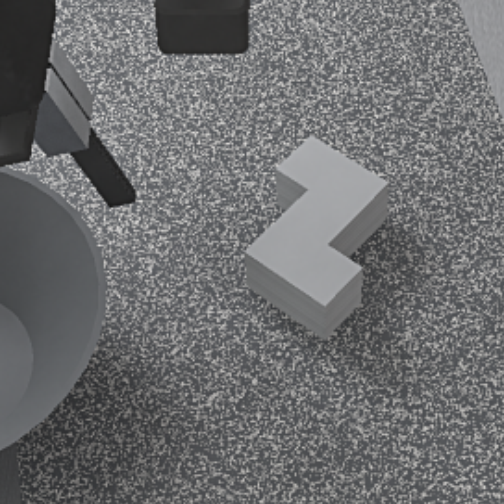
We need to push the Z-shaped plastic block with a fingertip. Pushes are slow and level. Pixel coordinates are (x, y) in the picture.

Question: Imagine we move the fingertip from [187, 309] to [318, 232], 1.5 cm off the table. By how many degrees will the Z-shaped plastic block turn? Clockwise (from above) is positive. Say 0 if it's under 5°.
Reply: 0
